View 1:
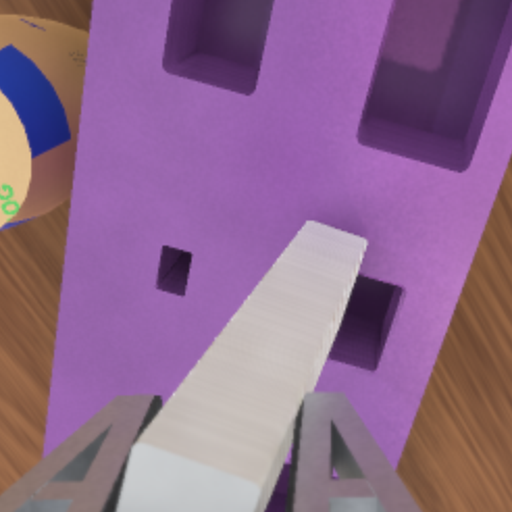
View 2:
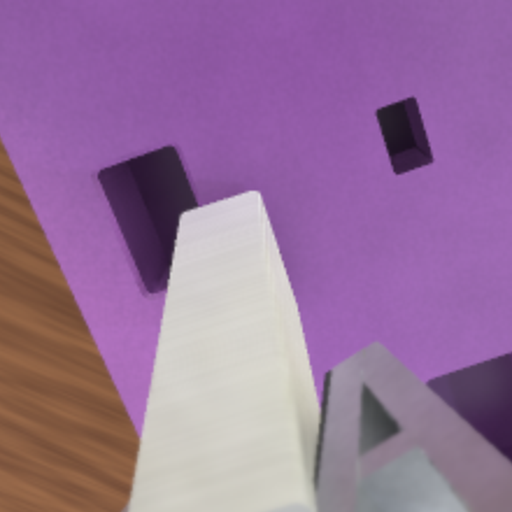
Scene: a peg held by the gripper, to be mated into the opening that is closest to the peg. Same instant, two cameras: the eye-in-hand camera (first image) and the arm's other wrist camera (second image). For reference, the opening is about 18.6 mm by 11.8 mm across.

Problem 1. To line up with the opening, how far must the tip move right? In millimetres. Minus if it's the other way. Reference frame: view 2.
-11
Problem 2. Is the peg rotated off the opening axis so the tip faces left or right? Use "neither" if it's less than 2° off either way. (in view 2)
left
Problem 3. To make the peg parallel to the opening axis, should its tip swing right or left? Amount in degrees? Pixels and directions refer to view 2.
4° right
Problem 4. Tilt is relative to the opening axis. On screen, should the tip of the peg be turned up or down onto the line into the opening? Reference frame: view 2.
down
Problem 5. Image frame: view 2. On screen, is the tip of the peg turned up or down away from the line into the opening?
up
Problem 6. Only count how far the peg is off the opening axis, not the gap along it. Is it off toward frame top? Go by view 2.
No
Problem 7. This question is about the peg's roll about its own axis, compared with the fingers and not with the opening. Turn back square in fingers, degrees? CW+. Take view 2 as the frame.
-19°
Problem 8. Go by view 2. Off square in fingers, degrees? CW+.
+19°
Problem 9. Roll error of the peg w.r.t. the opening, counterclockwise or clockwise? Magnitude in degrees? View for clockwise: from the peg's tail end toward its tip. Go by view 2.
2° clockwise
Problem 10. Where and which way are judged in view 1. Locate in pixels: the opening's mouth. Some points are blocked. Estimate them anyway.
[359, 324]
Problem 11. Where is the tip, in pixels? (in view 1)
[322, 276]
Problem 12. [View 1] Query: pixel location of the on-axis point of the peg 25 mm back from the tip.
[298, 320]
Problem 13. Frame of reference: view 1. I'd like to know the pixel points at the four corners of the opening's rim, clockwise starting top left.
[342, 271], [403, 289], [375, 374], [317, 357]
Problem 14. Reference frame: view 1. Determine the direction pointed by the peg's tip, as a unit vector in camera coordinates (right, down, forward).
[0.18, -0.38, 0.91]
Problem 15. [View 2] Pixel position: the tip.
[240, 264]
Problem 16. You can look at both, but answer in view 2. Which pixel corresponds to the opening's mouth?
[160, 222]
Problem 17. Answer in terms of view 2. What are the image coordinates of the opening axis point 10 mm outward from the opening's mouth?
[149, 234]
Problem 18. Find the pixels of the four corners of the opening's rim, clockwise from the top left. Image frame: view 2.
[94, 172], [173, 143], [223, 270], [148, 296]
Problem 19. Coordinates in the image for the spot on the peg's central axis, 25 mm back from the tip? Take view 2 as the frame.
[243, 320]
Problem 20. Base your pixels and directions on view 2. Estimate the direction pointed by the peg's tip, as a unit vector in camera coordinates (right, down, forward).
[-0.13, -0.45, 0.88]
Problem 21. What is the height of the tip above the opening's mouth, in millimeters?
3
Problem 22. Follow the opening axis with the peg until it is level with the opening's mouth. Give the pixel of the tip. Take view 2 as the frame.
[241, 259]
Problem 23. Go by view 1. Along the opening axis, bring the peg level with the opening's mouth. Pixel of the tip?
[324, 270]
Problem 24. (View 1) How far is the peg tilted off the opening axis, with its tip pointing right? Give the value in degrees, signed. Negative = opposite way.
3
